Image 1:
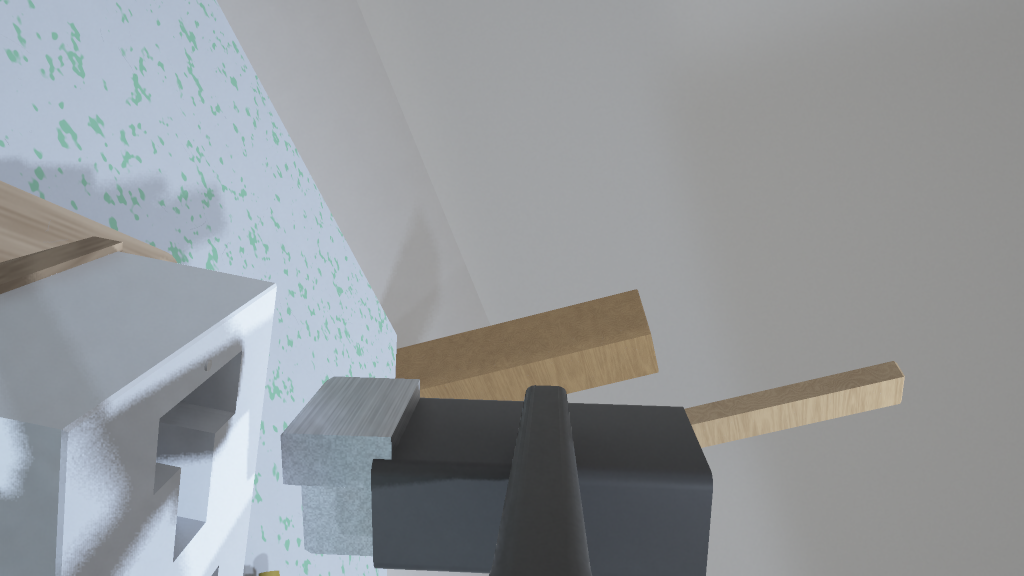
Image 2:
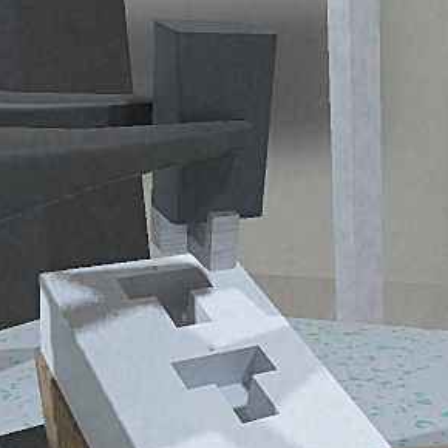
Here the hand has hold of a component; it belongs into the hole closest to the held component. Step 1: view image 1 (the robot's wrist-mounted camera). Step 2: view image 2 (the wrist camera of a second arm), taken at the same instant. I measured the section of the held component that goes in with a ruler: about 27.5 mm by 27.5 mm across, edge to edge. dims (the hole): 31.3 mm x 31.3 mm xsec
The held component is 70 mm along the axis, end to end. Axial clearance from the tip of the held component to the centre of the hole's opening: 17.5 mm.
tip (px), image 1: (308, 472)
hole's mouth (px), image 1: (197, 463)
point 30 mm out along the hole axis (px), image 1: (367, 497)
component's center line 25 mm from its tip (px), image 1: (443, 477)
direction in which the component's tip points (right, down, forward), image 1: [-1.00, -0.03, 0.05]
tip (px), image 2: (204, 254)
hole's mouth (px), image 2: (175, 297)
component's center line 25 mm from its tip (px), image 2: (208, 180)
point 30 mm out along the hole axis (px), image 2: (185, 220)
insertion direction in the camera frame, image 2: [-0.19, 0.74, 0.64]
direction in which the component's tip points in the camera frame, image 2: [-0.10, 0.84, 0.53]
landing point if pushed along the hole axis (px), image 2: (198, 297)
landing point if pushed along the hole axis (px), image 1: (215, 453)
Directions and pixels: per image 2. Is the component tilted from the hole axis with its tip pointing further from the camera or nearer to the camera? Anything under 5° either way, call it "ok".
nearer
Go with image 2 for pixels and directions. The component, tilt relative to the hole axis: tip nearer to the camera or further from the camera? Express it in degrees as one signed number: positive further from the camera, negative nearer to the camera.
-9
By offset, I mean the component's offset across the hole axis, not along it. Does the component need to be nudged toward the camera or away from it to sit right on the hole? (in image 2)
Toward it
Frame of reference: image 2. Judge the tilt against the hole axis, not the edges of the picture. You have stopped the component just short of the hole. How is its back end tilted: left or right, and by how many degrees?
Left, 5°
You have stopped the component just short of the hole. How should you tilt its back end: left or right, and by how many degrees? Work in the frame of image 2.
Right, 5°
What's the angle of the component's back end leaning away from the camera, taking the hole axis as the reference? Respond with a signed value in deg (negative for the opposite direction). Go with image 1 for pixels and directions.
-5
